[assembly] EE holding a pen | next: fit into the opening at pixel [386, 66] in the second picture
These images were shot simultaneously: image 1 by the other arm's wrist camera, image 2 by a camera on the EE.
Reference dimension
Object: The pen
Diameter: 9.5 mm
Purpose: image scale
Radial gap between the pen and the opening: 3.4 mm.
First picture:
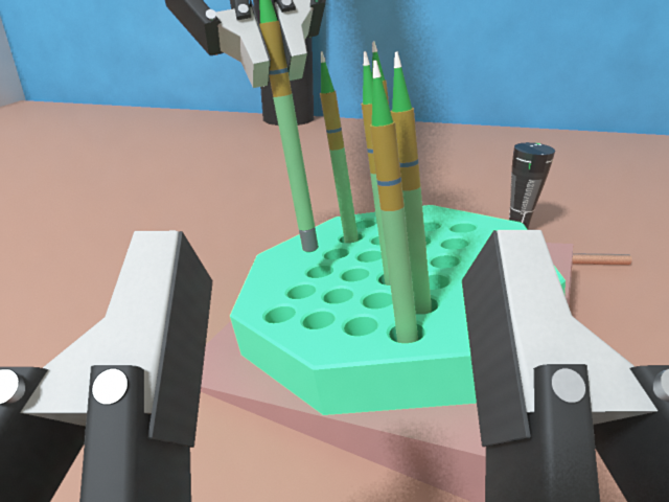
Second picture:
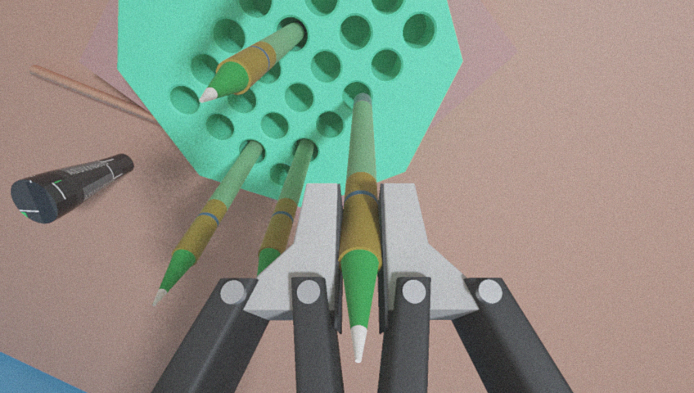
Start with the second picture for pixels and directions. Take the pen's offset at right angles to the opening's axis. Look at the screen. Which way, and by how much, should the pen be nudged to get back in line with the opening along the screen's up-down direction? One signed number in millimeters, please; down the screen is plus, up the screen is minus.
-15 mm
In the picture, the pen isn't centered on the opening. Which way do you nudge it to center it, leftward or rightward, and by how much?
Rightward, 13 mm
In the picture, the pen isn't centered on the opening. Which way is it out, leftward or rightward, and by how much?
Leftward, 13 mm
